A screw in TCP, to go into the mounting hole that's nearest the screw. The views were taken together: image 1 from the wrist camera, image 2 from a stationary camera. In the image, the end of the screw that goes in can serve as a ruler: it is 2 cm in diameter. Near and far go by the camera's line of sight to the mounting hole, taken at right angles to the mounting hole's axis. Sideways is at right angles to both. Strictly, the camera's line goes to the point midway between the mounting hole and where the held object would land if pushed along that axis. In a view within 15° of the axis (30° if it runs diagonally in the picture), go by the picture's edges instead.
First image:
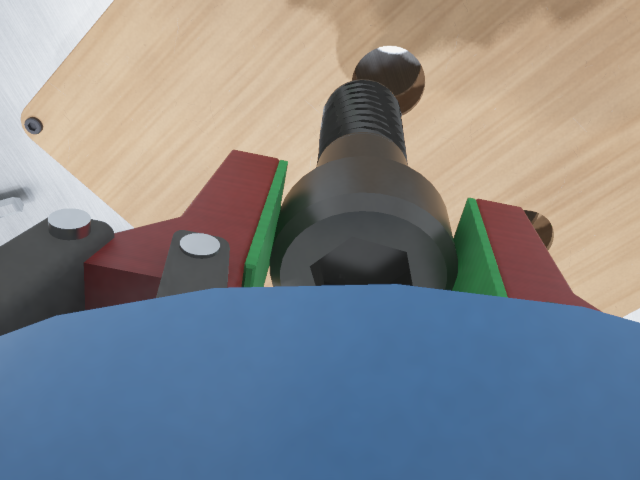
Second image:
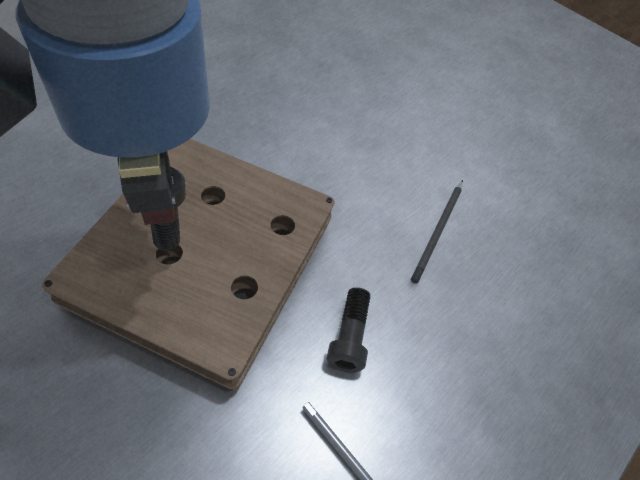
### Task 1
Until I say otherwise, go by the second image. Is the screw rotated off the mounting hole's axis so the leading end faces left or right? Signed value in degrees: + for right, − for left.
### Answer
-5

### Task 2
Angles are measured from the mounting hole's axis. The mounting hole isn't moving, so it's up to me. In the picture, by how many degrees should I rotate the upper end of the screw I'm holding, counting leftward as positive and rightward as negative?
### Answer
5°

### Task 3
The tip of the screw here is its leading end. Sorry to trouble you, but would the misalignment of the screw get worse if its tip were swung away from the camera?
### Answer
No

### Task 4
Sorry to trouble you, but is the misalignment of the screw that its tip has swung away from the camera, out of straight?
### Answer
No

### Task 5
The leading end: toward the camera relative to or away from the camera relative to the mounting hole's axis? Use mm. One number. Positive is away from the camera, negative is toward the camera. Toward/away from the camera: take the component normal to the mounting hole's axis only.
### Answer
-7

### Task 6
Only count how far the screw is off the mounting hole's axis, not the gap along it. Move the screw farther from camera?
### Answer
Yes

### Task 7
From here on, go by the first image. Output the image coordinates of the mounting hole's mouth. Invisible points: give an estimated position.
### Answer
[388, 83]

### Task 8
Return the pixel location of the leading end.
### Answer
[361, 115]

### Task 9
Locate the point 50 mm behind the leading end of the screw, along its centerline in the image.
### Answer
[362, 228]

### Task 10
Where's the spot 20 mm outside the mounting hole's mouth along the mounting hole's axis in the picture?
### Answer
[389, 105]

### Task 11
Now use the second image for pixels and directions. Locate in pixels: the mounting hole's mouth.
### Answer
[169, 253]

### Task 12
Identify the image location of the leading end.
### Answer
[166, 240]

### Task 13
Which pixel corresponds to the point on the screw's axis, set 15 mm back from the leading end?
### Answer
[165, 228]

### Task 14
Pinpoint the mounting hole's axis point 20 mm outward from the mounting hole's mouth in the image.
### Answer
[165, 239]

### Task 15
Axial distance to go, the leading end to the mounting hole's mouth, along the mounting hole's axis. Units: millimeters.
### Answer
27 mm

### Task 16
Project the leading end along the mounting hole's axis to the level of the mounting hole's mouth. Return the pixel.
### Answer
[171, 259]

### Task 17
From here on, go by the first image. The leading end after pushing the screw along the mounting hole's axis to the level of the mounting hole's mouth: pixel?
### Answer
[364, 84]

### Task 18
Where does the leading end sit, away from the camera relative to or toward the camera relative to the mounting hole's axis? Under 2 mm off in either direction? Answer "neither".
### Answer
neither

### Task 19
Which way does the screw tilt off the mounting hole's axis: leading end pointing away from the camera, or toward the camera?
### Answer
Toward

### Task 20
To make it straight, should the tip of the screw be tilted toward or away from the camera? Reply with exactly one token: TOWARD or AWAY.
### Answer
AWAY
